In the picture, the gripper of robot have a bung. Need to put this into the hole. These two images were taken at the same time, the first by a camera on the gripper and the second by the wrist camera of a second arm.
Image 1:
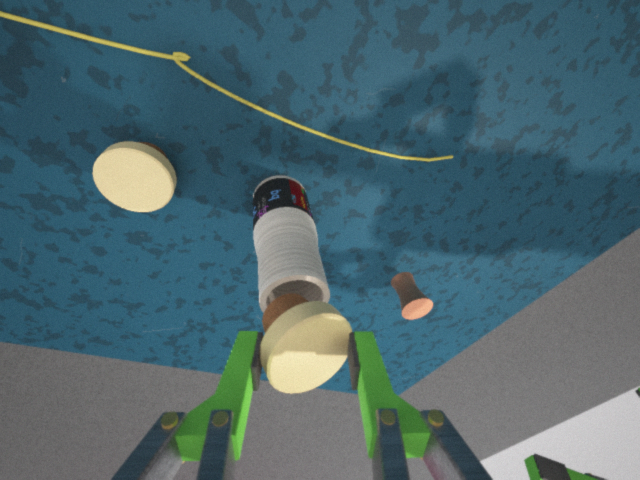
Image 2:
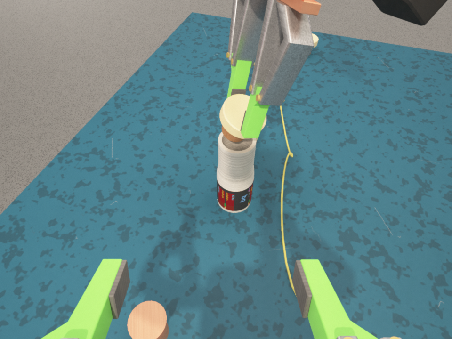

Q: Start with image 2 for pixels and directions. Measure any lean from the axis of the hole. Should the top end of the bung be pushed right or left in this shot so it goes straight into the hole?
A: Left.
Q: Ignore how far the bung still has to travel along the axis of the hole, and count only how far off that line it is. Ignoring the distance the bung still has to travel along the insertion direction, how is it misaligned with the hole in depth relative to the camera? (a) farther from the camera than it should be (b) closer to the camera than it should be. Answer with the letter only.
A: a
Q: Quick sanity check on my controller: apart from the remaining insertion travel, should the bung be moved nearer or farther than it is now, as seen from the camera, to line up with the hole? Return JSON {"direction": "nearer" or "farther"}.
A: {"direction": "nearer"}
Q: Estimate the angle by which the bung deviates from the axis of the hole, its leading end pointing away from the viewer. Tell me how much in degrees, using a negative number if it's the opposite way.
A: +14
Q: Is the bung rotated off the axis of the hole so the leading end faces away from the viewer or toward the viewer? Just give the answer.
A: away
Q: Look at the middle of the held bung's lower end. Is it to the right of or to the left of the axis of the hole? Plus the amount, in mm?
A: 4 mm left
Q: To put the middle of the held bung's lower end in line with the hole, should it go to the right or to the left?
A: right
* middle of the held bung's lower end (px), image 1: (285, 314)
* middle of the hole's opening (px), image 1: (295, 300)
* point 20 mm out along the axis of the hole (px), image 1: (300, 334)
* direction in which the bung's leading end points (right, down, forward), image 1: [-0.48, -0.37, 0.80]
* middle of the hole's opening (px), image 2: (237, 139)
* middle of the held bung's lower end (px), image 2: (233, 130)
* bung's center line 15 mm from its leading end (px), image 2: (239, 122)
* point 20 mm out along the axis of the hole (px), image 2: (238, 123)
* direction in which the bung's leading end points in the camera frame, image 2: [-0.31, 0.41, 0.86]
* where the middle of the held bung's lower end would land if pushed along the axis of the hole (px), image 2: (233, 135)
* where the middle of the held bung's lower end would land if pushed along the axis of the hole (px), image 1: (284, 304)
